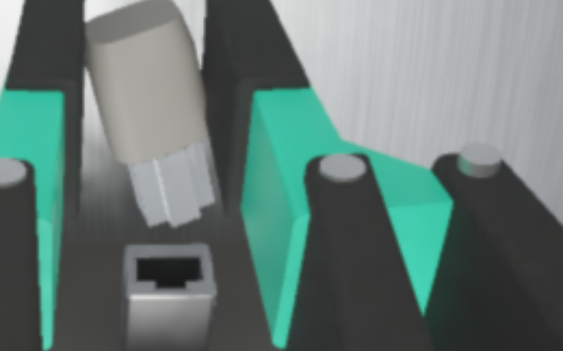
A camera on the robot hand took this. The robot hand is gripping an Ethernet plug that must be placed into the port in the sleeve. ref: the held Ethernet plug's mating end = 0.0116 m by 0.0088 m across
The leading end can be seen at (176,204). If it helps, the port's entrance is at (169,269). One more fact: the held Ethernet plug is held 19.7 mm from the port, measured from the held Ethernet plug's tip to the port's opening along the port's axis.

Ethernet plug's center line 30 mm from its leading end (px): (141,59)
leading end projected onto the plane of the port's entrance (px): (168,288)
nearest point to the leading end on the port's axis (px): (176,186)
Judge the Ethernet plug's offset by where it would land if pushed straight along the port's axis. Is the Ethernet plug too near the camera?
Yes
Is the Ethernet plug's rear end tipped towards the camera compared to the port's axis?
yes
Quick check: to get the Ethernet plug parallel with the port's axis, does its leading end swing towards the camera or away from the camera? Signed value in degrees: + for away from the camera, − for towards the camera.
-4
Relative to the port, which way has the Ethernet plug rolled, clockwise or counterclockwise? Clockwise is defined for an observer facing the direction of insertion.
counterclockwise
